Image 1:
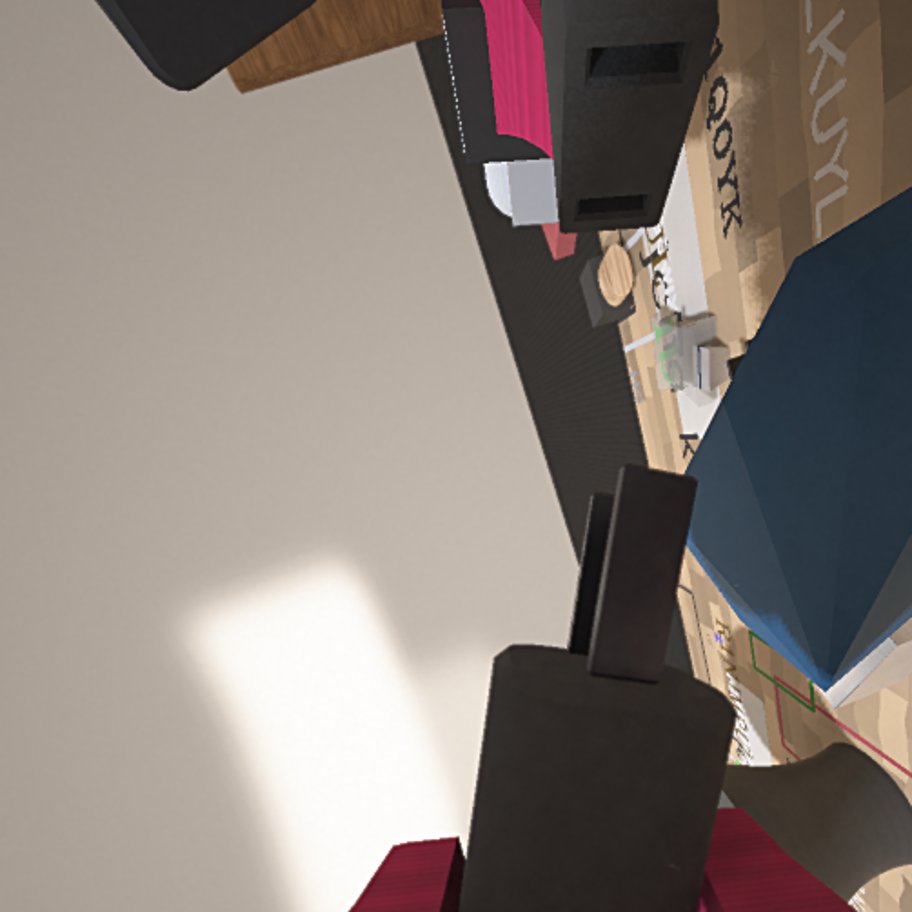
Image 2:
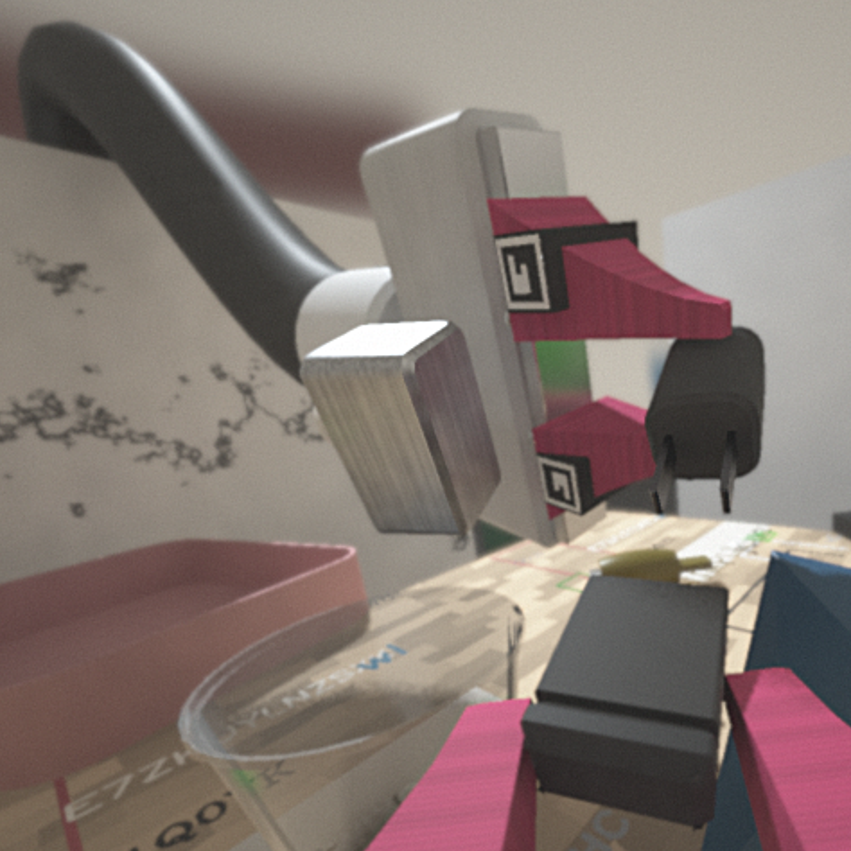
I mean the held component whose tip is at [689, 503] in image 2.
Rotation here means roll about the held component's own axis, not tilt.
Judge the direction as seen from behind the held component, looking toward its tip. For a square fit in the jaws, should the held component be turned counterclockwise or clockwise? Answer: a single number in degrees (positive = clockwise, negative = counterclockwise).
-5
